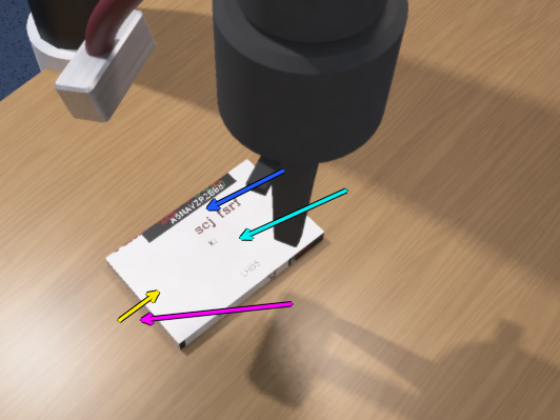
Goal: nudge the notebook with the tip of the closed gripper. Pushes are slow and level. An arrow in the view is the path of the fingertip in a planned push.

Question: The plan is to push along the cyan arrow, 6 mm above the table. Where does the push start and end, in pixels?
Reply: From [345, 190] to [242, 237]

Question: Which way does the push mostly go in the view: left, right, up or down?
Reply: left

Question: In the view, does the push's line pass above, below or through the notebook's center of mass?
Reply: Through it

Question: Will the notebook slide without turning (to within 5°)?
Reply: Yes.
